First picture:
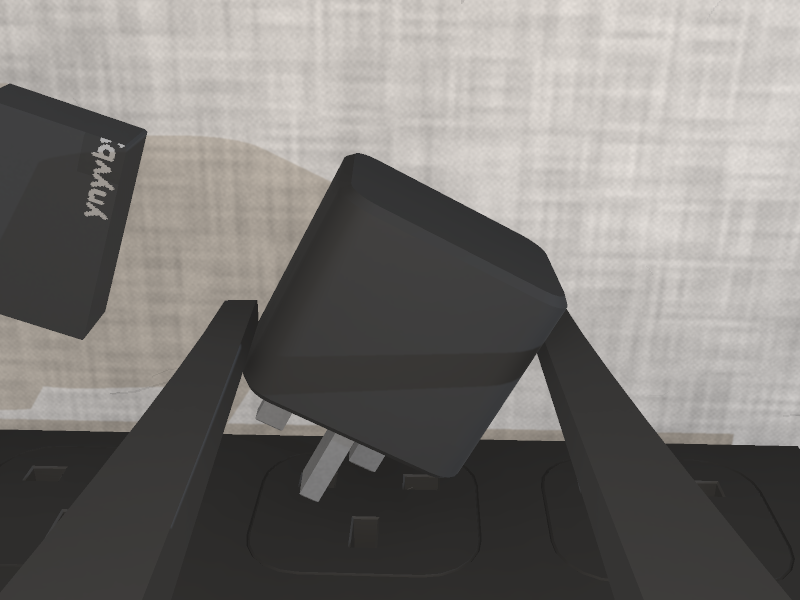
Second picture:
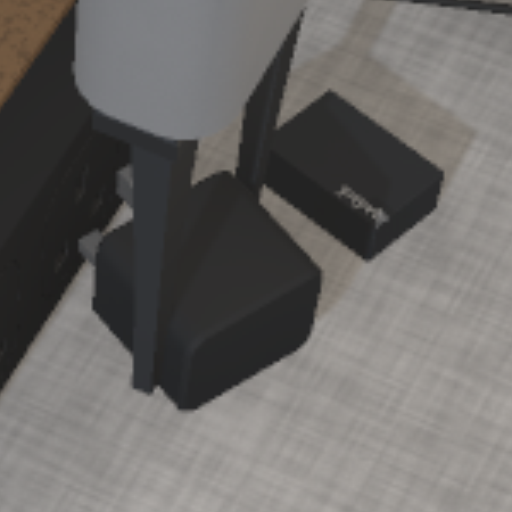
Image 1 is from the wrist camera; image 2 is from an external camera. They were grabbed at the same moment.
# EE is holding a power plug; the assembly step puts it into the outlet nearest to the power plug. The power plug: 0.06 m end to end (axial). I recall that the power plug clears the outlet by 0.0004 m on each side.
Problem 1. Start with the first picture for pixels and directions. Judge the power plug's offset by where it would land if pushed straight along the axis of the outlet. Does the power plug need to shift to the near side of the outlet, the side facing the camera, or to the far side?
near
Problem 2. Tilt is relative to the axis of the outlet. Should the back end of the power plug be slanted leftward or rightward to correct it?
It should be slanted leftward.
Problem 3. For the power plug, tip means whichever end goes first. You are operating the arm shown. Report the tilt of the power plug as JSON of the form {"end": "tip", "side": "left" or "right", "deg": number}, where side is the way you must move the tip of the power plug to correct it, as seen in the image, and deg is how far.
{"end": "tip", "side": "right", "deg": 28}
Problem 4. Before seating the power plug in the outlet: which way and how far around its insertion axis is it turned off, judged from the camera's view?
counterclockwise 2°
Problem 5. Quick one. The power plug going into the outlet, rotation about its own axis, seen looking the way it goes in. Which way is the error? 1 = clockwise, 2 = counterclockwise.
2
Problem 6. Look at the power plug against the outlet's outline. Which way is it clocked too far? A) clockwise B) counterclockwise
B
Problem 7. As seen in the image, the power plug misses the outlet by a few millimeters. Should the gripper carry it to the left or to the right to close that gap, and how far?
To the right, 11 mm
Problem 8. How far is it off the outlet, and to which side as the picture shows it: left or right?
11 mm to the left
